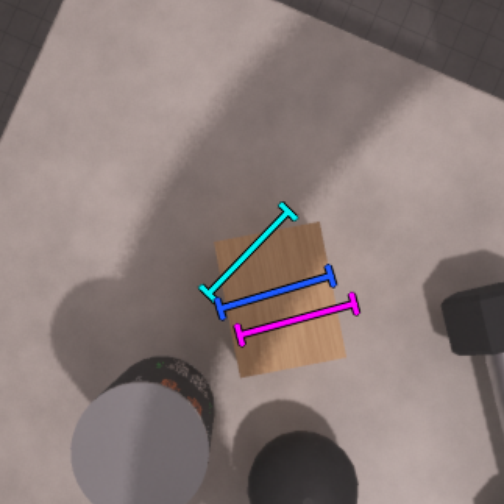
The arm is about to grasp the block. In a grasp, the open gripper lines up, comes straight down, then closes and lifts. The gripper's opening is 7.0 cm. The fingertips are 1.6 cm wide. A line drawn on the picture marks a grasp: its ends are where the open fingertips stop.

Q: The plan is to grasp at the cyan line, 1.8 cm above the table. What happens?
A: It slips out as the fingers close.
